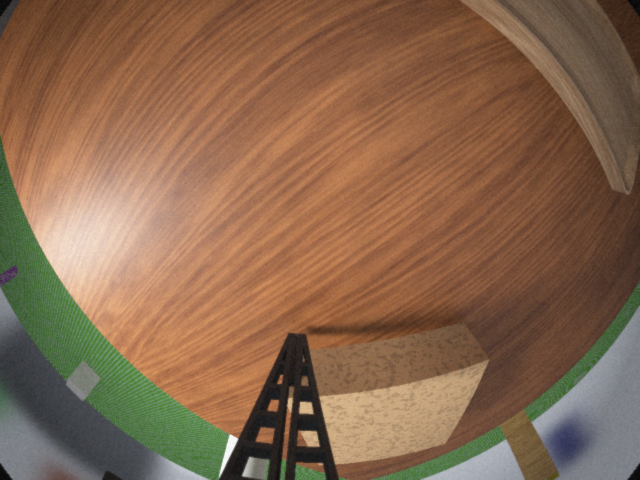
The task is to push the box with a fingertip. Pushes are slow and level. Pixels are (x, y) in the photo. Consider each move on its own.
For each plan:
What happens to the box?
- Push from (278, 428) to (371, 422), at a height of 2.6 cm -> It slides along with almost no turn.
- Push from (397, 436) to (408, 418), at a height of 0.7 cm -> It slides, and turns counterclockwise by about 10° (seen from above).
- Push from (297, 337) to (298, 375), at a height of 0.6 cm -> It slides, and turns counterclockwise by about 15° (seen from above).
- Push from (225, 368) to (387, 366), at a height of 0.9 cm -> It slides, and turns clockwise by about 35° (seen from above).
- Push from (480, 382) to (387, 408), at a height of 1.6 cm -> It slides along with almost no turn.
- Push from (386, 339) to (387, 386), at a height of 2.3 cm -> It slides along with almost no turn.
